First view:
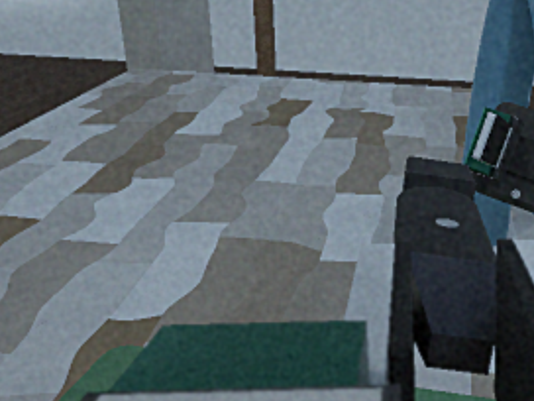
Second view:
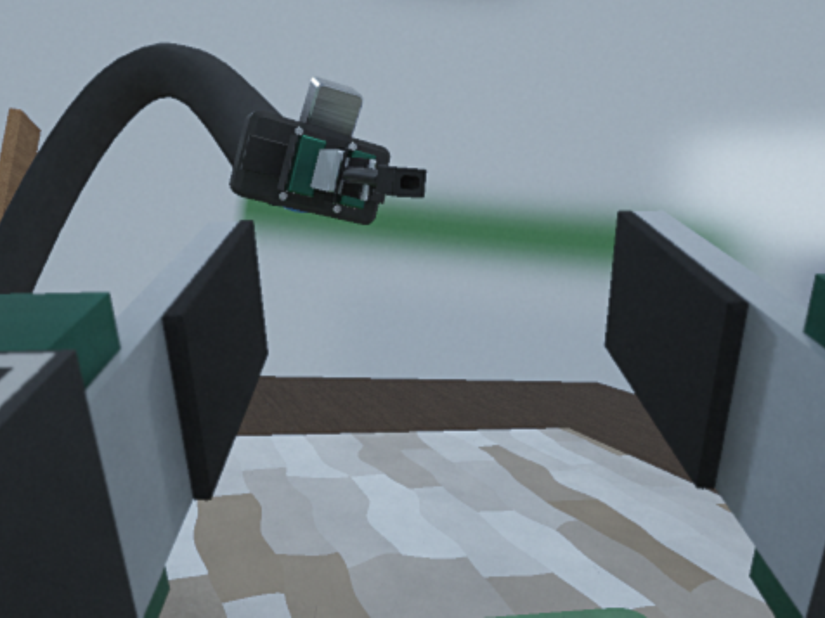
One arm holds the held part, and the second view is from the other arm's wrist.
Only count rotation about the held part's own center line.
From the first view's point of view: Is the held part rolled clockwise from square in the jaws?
yes
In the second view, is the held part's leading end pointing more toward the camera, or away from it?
toward
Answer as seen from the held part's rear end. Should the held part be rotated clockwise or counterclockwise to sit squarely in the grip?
counterclockwise
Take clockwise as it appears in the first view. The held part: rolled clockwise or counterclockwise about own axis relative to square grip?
clockwise
